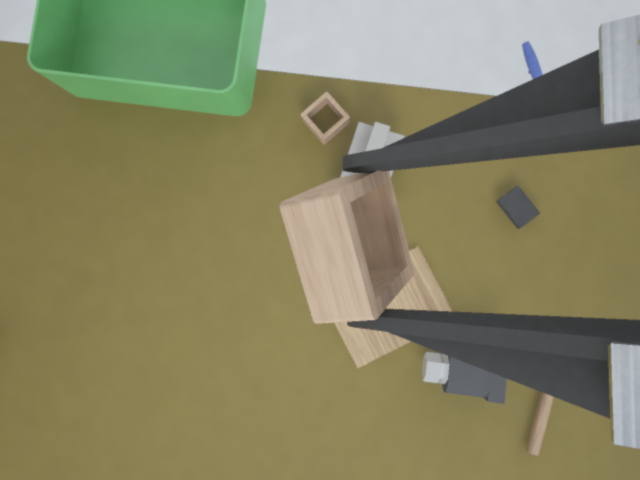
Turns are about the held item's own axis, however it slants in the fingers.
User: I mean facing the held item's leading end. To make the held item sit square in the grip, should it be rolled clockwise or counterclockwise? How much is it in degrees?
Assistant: 16° counterclockwise

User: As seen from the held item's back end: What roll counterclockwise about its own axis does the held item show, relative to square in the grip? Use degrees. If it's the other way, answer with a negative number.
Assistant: +16

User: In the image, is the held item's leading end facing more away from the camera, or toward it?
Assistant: Away

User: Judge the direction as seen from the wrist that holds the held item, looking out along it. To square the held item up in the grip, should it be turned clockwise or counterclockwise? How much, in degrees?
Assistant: 16° clockwise
